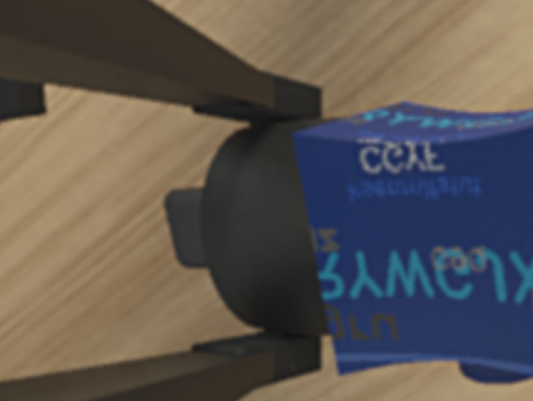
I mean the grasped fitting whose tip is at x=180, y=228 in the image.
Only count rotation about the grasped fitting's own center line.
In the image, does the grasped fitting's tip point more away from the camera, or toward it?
Away

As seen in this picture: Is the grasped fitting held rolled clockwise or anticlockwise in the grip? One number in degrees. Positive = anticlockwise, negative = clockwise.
17

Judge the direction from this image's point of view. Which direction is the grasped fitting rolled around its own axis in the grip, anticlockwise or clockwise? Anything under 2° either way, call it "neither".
Anticlockwise
